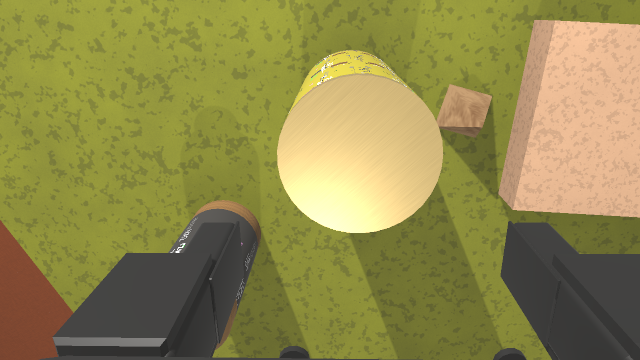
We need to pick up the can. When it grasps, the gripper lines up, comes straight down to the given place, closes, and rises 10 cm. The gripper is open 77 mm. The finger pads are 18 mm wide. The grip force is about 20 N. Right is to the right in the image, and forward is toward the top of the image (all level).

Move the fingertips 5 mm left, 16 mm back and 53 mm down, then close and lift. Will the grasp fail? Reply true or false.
true

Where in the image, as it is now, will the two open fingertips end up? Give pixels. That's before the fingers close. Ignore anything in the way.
[258, 218] and [440, 218]

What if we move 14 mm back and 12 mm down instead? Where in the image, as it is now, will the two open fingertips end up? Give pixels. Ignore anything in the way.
[251, 267] and [485, 268]

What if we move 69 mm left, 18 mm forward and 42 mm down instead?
[78, 149] and [281, 147]

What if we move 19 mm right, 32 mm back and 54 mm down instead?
[314, 251] and [493, 251]

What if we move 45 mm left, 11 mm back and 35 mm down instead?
[145, 226] and [346, 226]
